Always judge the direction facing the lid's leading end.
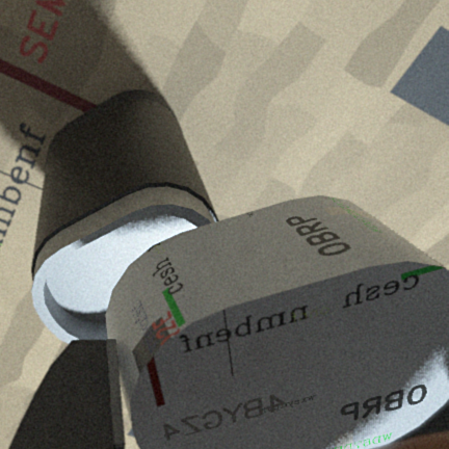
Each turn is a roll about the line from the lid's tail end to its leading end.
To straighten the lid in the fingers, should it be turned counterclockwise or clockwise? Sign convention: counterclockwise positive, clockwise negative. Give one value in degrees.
16

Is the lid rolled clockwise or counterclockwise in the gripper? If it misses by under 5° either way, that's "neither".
clockwise
